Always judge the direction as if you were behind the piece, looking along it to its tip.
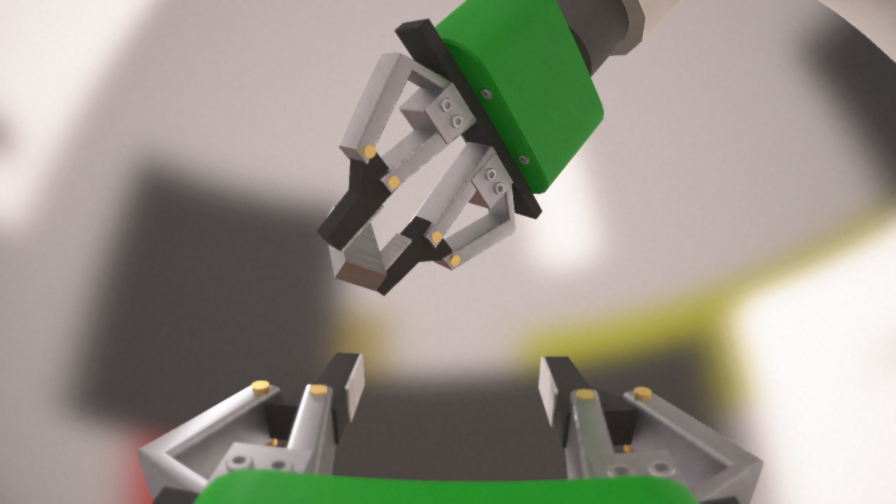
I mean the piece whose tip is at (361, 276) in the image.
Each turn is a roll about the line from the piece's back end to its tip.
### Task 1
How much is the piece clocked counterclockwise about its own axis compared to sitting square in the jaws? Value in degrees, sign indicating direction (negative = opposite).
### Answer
-25
